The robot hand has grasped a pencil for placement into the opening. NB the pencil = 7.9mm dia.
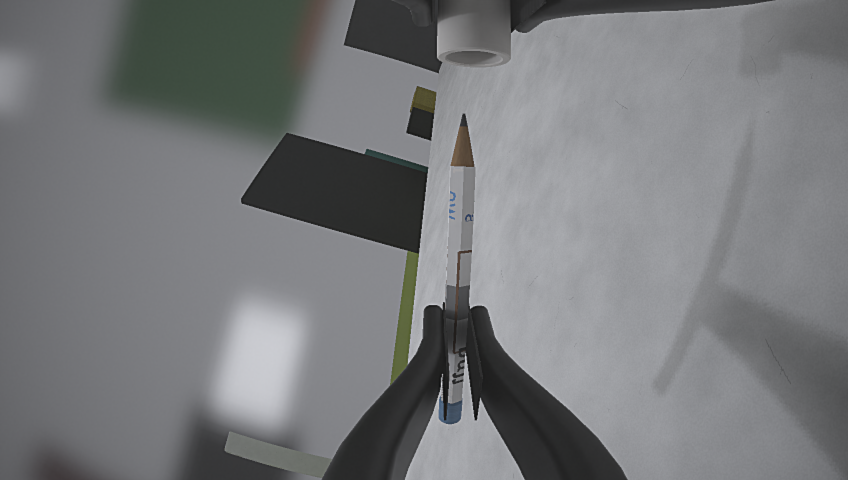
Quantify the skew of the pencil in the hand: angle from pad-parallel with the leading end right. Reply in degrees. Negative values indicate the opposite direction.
0
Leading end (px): (464, 113)
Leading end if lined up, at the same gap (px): (472, 114)

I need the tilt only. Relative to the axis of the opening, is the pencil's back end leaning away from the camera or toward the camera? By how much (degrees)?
0°
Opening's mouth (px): (473, 58)
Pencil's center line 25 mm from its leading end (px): (461, 202)
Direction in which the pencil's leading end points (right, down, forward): [0.03, -0.98, -0.20]
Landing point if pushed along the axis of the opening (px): (465, 58)
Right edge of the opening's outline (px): (501, 60)
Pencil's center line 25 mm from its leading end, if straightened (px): (461, 202)
